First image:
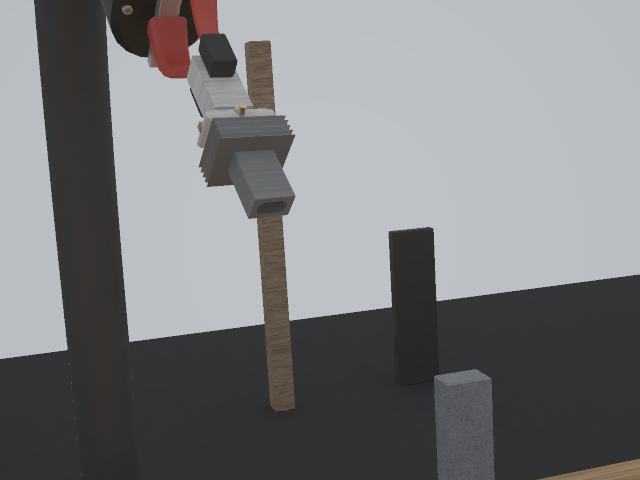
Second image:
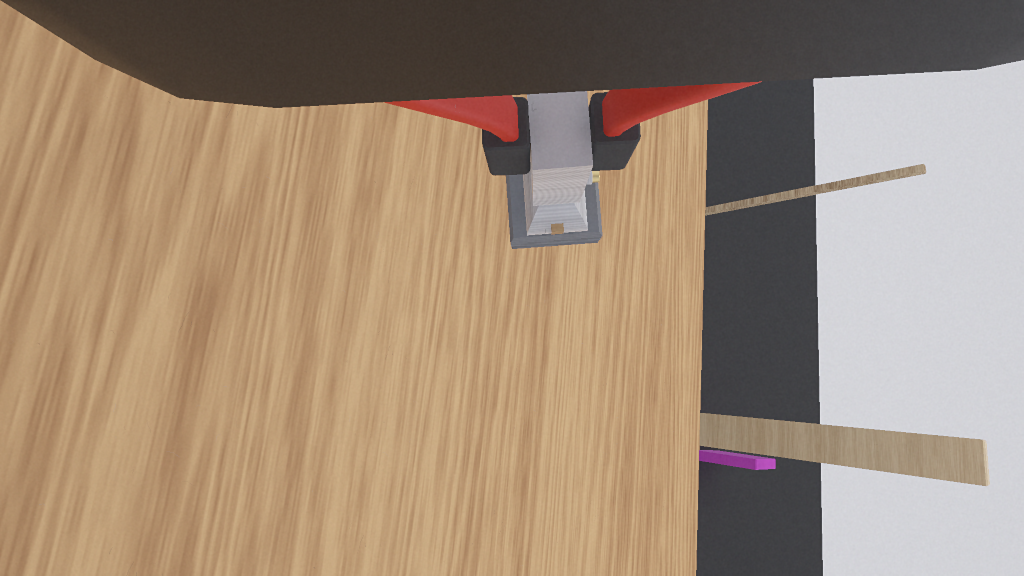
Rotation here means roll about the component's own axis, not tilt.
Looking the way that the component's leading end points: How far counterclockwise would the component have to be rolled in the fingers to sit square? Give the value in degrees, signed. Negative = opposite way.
-2
